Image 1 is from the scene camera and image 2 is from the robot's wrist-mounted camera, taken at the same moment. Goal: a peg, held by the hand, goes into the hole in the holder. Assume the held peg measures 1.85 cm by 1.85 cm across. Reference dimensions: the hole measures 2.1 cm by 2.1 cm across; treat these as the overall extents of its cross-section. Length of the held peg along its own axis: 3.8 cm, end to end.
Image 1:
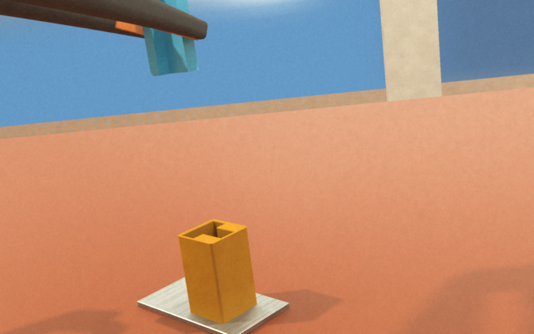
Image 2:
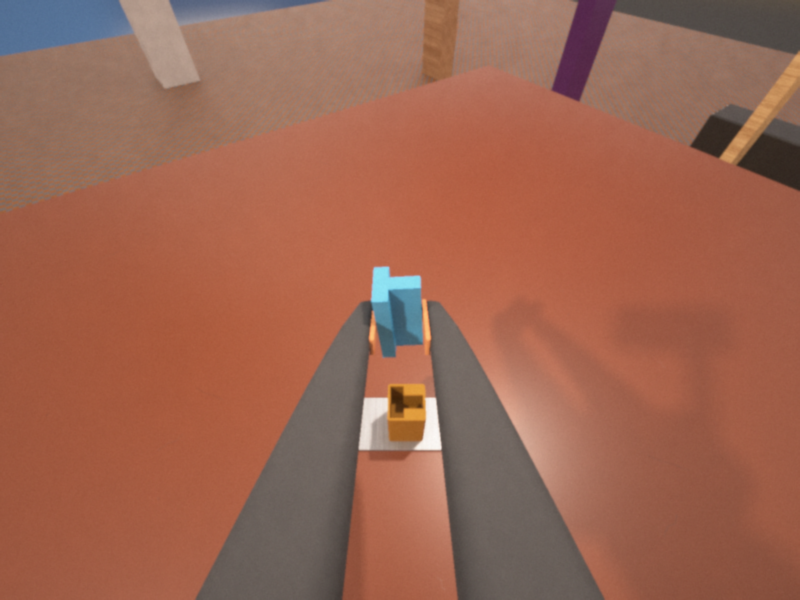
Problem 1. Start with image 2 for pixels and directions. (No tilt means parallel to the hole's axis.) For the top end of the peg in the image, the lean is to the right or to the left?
left
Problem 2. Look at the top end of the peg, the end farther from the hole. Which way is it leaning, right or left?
Left
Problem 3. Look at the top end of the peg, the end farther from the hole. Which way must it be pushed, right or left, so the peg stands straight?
Right
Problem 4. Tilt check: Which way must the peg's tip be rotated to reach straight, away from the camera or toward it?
The tip must be rotated 2° away from the camera.
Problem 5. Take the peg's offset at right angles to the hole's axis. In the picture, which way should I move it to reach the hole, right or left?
right
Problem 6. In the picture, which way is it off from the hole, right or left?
left
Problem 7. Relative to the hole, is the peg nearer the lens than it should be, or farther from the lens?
Nearer
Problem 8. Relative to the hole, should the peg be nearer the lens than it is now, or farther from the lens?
Farther
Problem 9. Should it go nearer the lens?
No
